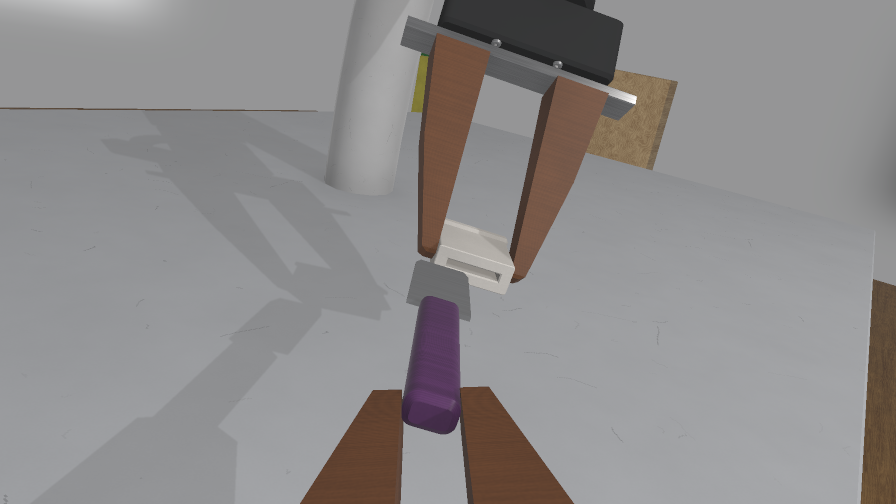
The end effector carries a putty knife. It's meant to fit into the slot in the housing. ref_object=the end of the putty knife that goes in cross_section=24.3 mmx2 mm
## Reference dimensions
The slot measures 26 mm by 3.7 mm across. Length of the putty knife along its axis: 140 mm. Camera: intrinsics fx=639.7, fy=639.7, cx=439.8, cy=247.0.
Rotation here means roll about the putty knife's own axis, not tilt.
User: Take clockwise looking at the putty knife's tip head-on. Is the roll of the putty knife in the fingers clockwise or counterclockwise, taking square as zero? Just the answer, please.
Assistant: Counterclockwise
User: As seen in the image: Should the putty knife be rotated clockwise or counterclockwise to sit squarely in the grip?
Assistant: Counterclockwise
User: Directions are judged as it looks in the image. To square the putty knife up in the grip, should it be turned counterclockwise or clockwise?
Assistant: Counterclockwise
